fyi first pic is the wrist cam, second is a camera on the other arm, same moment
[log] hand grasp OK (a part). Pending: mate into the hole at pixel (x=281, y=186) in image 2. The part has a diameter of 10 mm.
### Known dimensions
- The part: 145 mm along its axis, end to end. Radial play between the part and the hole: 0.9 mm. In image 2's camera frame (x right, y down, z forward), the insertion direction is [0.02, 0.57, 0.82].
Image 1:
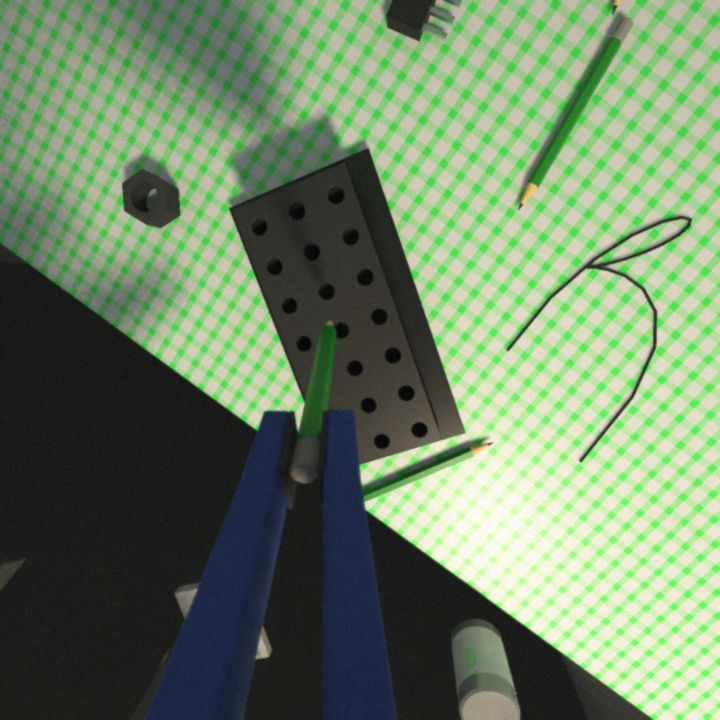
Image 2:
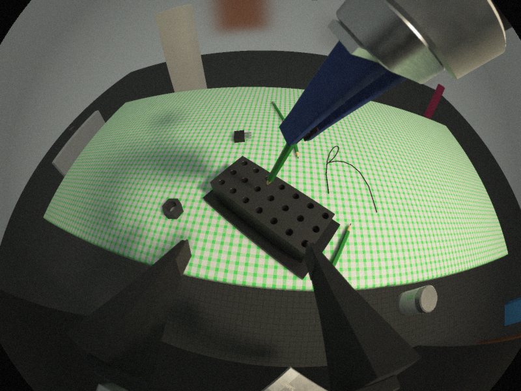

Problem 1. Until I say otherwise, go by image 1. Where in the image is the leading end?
(330, 320)
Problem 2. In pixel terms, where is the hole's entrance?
(379, 316)
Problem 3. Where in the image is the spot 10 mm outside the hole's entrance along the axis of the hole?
(378, 317)
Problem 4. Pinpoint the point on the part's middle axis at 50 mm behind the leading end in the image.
(325, 351)
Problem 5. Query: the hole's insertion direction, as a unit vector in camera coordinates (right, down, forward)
[0.11, -0.16, 0.98]
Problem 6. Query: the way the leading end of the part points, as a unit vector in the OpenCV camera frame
[-0.02, -0.43, 0.90]
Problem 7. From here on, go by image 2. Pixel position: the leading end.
(266, 185)
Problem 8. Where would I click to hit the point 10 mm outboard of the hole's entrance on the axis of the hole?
(282, 183)
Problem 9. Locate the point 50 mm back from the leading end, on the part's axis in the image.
(276, 169)
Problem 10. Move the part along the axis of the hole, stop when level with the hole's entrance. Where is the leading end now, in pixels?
(266, 194)
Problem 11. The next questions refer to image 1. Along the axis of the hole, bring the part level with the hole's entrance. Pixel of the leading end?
(337, 317)
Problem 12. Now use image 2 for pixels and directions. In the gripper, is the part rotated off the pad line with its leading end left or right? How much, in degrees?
0°
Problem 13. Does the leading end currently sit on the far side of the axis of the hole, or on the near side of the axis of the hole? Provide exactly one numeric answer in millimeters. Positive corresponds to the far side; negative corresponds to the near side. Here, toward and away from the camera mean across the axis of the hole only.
-18
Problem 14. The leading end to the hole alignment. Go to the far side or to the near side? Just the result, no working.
Far side
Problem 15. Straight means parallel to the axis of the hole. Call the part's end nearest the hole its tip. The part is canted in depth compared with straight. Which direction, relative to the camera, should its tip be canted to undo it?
Toward the camera
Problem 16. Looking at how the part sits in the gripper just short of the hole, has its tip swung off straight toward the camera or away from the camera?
Its tip has swung 10° away from the camera.
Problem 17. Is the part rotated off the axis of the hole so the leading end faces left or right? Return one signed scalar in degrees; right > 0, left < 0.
-15
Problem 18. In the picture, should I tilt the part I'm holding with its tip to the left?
No
